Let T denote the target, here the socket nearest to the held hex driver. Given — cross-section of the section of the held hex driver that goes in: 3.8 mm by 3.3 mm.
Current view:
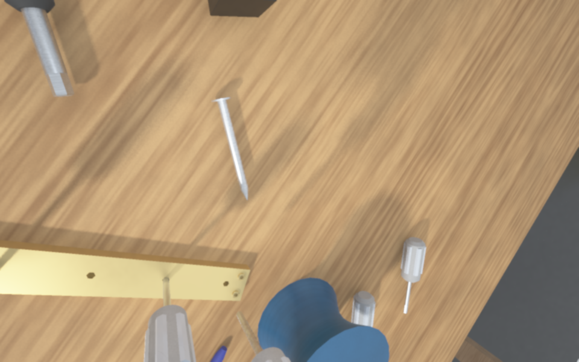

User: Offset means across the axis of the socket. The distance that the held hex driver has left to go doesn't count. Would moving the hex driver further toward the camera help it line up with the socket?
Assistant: No

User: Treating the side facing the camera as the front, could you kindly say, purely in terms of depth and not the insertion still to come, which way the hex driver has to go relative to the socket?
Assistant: Toward the back

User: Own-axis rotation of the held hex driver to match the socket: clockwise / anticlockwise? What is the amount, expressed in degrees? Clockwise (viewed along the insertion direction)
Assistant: Hard to tell from this view: probably between 34 deg clockwise and 18 deg anticlockwise. A closer look or another angle would help.

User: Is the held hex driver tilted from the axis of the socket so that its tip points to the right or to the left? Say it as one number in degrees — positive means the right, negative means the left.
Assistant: -3

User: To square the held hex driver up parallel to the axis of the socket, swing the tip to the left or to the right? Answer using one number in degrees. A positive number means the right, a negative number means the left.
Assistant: 3

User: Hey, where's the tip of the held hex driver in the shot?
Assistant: (239, 313)

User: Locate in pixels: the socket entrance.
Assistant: (226, 283)

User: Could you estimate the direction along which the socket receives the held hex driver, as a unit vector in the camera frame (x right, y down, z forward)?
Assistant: [-0.43, -0.22, 0.88]

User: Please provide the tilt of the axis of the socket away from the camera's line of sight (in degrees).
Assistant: 36 deg

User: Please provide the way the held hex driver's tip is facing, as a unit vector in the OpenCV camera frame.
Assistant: [-0.46, -0.12, 0.88]

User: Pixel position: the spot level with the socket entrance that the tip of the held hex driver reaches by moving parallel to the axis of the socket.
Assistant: (225, 280)

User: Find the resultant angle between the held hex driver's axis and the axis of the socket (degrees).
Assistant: 6 deg
